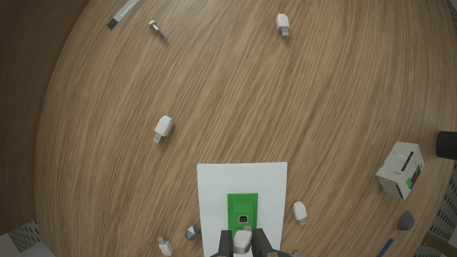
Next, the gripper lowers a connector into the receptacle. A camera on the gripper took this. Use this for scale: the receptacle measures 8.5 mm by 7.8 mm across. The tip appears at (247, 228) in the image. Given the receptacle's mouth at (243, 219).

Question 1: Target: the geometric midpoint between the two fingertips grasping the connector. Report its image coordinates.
(241, 240)
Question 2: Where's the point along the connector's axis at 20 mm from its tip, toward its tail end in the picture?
(242, 240)
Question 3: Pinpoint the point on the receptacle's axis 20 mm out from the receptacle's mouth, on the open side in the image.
(244, 229)
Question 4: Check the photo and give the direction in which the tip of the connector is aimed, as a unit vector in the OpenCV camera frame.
[0.30, -0.02, 0.95]
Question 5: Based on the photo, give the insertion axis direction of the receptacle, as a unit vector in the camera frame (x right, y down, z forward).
[0.03, -0.02, 1.00]
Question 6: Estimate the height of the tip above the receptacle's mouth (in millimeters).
26.0
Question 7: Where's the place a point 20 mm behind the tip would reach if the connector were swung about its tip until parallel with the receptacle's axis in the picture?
(249, 241)
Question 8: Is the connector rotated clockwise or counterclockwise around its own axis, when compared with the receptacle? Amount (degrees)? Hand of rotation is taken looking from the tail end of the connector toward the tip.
Unclear from this view: probably between 19 degrees clockwise and 20 degrees counterclockwise. A closer look or another angle would help.
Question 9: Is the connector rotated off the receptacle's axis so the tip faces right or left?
right
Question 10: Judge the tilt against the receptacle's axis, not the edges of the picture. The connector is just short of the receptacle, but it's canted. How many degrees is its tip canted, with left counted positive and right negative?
-15°
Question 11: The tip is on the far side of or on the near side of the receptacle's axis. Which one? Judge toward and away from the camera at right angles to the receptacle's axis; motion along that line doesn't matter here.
near side
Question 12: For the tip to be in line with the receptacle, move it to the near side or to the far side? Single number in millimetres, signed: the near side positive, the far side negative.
-3.7
